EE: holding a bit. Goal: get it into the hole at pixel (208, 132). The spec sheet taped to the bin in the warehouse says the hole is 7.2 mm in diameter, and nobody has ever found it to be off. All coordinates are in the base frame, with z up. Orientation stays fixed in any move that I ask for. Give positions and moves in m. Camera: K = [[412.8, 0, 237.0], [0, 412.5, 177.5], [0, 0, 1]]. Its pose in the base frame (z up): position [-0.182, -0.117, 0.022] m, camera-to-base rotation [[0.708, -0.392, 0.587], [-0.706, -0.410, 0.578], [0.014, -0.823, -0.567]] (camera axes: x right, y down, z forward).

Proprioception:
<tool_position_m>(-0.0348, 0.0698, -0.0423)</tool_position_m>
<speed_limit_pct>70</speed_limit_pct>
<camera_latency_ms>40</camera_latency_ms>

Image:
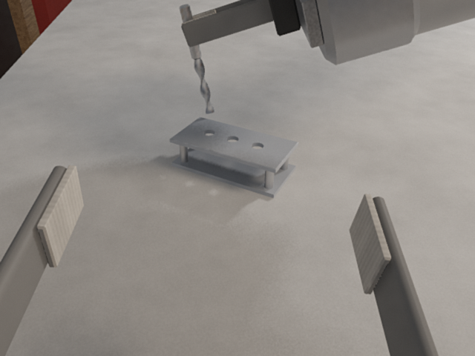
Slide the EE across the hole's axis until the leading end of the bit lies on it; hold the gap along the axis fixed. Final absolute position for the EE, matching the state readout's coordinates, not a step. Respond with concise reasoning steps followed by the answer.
Now at (-0.0348, 0.0698, -0.0423)
Move by (-0.0149, -0.0153, 0.0000)
x: -0.0348 - 0.0149 = -0.0497
y: 0.0698 - 0.0153 = 0.0545
z: -0.0423 + 0.0000 = -0.0423
So: (-0.0497, 0.0545, -0.0423)
